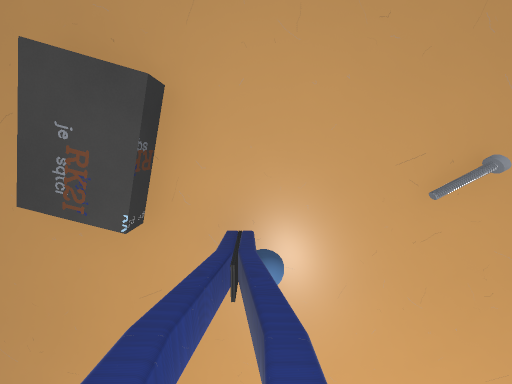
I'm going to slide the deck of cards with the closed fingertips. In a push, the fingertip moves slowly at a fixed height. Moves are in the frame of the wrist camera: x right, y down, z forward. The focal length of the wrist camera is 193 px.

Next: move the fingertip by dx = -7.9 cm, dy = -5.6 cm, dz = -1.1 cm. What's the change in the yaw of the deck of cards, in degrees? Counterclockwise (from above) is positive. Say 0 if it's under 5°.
0

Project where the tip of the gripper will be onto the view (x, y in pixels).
(111, 158)

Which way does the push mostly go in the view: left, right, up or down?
left
